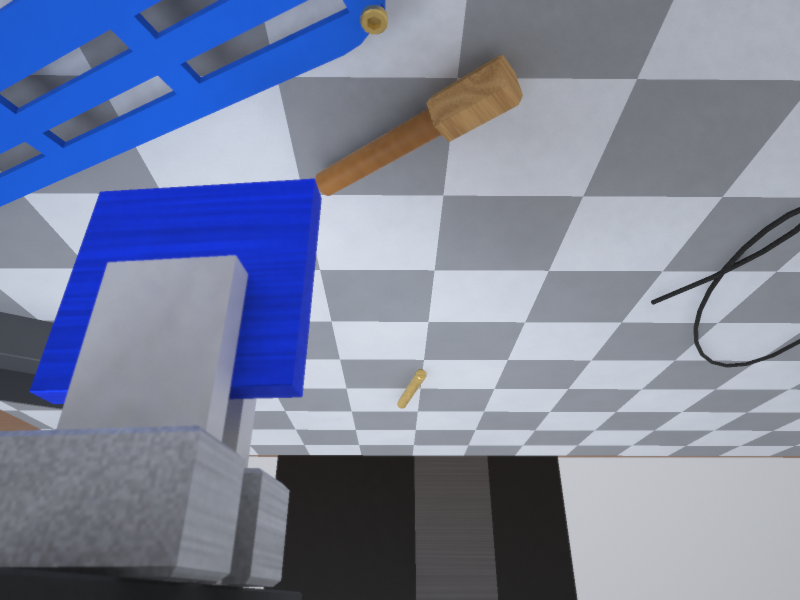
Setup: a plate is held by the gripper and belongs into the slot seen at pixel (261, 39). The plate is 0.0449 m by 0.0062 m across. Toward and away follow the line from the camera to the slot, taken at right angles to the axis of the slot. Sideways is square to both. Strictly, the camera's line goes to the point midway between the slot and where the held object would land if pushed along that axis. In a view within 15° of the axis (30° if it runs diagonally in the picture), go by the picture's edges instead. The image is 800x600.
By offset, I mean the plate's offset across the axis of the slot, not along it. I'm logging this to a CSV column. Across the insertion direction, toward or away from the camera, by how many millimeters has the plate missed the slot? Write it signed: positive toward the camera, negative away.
-6

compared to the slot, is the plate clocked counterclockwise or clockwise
clockwise

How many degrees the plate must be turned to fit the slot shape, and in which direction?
20° counterclockwise

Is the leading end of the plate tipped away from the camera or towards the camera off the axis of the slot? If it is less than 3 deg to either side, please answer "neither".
neither

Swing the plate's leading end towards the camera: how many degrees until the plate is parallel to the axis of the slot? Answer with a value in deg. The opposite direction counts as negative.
0

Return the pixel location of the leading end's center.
(211, 194)

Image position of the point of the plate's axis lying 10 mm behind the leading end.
(202, 233)

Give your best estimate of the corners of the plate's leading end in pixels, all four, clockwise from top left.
(100, 190), (315, 177), (321, 198), (116, 209)

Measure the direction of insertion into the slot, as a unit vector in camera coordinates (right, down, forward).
[0.00, -0.87, 0.49]

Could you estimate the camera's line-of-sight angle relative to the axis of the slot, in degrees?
38

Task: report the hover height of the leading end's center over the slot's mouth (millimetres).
44

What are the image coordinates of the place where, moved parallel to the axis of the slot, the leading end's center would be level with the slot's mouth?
(241, 53)
